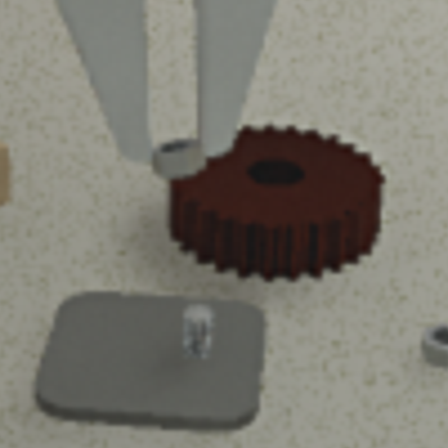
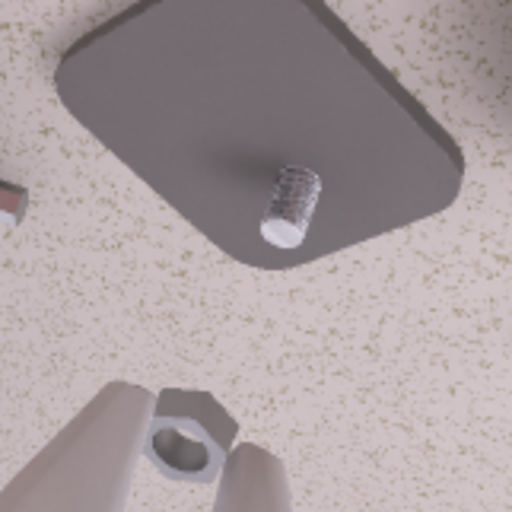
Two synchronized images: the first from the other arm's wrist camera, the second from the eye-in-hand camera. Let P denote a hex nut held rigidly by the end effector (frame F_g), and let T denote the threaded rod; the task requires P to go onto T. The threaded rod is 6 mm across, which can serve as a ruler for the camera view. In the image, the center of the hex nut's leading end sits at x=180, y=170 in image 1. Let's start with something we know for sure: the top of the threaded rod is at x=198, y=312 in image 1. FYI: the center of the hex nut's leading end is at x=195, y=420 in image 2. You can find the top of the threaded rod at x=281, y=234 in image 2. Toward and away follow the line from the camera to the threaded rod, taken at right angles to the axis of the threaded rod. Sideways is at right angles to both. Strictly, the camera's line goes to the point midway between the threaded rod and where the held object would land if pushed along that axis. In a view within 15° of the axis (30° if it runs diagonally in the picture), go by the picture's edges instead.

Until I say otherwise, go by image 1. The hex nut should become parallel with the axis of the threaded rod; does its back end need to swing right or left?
right

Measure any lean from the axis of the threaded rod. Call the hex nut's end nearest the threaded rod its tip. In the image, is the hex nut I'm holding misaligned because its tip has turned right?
Yes

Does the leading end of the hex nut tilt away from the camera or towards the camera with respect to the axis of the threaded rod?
towards

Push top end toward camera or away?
toward

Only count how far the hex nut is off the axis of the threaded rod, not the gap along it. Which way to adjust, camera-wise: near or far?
Near.

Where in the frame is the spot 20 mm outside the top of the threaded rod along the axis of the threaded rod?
x=200, y=230

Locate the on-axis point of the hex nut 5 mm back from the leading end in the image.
x=175, y=146

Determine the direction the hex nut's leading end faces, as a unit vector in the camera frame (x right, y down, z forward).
[0.21, 0.91, 0.37]

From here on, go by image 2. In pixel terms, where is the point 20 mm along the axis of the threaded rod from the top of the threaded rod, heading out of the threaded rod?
x=238, y=357

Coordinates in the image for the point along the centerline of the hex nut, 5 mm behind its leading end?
x=180, y=449

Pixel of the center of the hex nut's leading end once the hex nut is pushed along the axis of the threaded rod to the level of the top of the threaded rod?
x=270, y=208

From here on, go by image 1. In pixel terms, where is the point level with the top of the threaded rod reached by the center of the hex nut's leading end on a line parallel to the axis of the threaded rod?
x=178, y=305
